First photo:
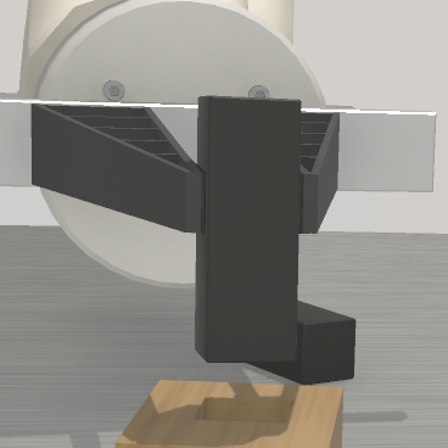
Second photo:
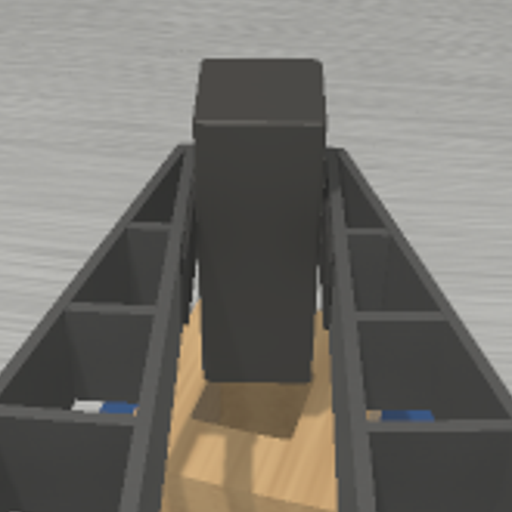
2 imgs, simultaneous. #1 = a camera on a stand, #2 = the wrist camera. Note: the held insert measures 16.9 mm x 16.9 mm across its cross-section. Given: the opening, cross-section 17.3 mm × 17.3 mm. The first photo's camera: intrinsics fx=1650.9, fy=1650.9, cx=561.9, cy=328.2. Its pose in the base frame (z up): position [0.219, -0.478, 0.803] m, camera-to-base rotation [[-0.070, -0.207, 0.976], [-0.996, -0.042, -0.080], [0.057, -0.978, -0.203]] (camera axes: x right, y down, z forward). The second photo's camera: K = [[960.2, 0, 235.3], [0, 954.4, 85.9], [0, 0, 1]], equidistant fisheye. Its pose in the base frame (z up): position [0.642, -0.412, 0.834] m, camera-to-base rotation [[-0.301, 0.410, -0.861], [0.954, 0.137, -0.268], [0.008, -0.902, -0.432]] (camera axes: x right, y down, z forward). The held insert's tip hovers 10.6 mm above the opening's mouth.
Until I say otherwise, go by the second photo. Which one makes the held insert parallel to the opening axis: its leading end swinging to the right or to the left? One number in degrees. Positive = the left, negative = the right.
1
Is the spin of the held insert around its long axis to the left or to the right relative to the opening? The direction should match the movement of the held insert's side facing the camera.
right
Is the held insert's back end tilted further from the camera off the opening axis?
no
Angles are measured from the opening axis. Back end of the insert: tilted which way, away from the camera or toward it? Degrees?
Toward the camera, 5°
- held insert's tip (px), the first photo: (244, 356)
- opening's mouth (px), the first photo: (244, 409)
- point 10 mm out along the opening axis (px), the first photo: (245, 358)
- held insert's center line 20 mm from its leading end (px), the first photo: (246, 251)
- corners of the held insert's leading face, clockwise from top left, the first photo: (193, 350), (281, 350), (297, 362), (205, 363)
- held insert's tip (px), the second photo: (258, 345)
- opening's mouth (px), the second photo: (254, 395)
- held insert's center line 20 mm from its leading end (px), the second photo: (259, 253)
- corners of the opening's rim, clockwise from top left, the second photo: (221, 353), (316, 372), (291, 441), (188, 418)
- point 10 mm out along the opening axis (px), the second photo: (255, 351)
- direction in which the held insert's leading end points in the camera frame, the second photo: [0.01, 0.86, 0.51]
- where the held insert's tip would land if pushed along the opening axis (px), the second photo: (256, 392)
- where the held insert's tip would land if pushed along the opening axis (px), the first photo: (243, 410)
